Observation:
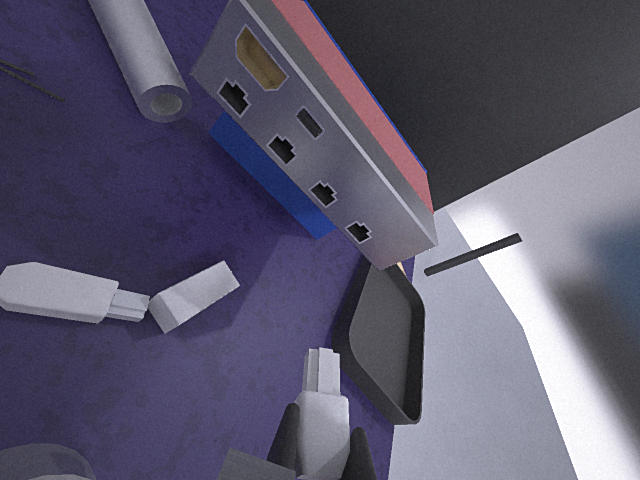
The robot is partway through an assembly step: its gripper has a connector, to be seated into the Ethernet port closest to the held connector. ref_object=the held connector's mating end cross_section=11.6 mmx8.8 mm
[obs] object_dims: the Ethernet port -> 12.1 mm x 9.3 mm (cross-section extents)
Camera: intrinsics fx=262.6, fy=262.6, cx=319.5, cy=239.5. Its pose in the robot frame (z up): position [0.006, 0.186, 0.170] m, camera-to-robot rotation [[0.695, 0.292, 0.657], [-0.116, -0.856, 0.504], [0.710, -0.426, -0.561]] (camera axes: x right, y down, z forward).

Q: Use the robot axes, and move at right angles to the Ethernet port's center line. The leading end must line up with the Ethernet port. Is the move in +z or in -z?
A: +z
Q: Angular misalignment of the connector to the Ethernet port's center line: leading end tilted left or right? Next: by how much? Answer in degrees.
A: 11° left
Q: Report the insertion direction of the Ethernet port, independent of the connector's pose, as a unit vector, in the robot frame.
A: [0.47, 0.89, 0.00]
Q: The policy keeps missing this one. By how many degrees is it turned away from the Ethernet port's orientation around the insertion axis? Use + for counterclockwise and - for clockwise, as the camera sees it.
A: 30°
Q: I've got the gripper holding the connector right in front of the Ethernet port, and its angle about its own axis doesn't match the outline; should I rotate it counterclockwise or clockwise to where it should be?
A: Rotate it 30° clockwise.
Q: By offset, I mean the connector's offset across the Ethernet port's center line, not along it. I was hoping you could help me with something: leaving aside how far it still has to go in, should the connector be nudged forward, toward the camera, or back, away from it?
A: forward
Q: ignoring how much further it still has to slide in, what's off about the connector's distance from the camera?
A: it's too far
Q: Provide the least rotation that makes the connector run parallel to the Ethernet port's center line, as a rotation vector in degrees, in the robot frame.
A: [6, -3, -9]
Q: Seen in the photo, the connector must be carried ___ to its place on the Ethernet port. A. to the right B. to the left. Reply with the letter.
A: A
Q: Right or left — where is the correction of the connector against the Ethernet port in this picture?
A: Right
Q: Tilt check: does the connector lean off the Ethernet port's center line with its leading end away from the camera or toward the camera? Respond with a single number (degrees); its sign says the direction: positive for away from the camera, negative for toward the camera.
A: -1
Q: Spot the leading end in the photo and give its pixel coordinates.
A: x=321, y=354
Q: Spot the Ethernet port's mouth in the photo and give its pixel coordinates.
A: x=358, y=232
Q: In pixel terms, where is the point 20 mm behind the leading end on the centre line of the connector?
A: x=320, y=416
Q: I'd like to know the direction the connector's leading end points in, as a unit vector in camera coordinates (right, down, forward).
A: [0.03, -0.66, 0.75]
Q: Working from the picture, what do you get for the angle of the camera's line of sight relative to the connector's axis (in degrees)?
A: 65
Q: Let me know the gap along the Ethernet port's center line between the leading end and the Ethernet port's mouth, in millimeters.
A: 70.6
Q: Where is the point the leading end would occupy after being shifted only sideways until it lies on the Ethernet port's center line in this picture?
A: x=336, y=350
